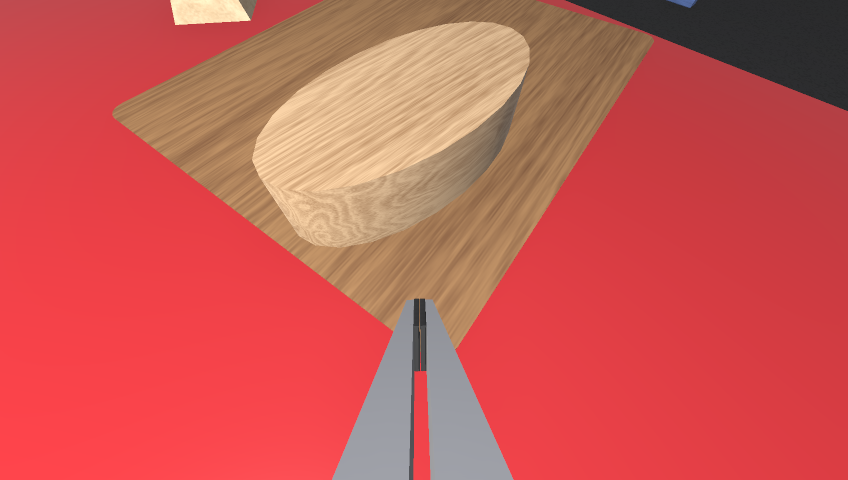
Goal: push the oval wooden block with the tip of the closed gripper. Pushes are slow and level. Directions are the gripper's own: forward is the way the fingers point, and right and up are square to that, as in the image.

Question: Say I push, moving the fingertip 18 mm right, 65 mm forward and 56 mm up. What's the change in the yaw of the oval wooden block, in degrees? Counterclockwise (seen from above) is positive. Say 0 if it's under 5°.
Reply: 15

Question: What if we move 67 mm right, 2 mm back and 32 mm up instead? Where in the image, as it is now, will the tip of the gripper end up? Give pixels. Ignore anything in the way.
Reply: (616, 236)

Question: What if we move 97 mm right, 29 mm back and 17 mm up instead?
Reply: (781, 320)
